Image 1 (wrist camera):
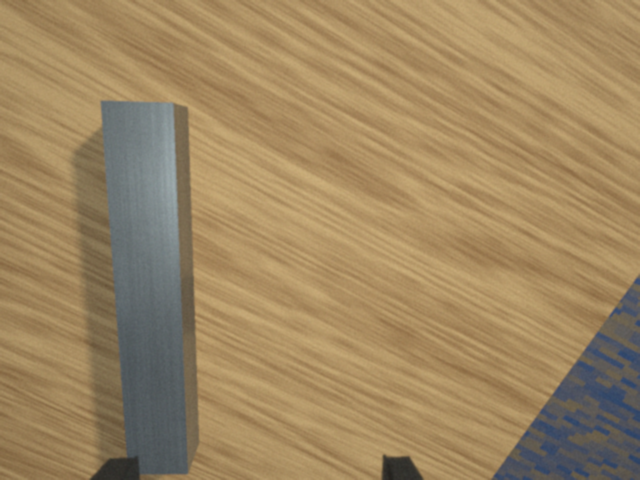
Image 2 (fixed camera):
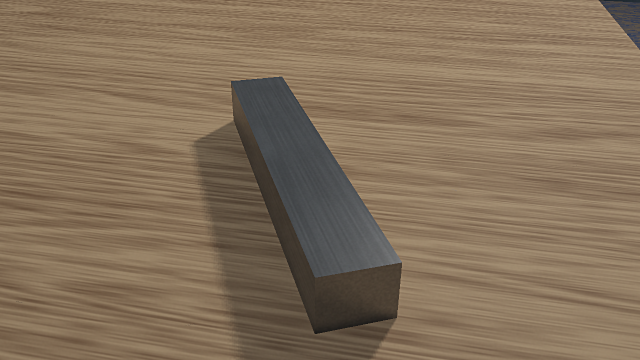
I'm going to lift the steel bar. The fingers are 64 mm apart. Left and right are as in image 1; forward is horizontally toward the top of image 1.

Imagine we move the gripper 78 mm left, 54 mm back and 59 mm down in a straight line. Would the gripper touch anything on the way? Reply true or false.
false
